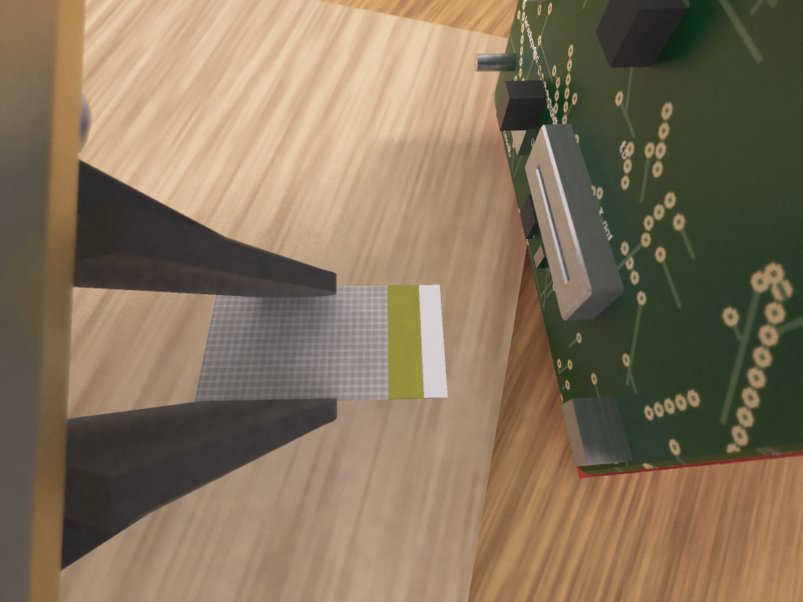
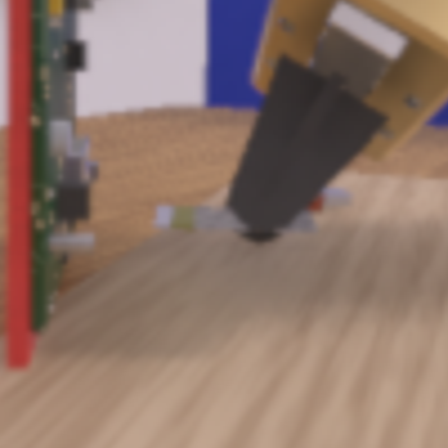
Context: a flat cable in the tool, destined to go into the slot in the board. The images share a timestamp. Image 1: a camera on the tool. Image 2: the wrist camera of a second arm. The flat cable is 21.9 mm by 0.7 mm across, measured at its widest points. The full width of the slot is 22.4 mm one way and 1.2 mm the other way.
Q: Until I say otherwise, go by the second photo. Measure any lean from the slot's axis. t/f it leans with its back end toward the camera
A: true
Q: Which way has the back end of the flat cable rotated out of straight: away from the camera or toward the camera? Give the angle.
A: Toward the camera, 3°
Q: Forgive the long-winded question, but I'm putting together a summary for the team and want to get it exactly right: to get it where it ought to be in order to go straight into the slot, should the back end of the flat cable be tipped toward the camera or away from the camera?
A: Away
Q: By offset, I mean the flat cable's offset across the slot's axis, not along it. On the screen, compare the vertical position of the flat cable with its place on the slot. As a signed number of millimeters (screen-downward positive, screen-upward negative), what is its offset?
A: +12.7 mm
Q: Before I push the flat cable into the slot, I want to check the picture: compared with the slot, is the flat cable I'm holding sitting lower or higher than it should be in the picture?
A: lower
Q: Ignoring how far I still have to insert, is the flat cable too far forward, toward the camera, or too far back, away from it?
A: It's too far back.
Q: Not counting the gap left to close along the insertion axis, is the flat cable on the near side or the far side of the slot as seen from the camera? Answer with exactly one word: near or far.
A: far
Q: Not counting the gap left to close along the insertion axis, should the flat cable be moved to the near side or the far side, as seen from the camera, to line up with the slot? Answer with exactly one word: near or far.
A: near
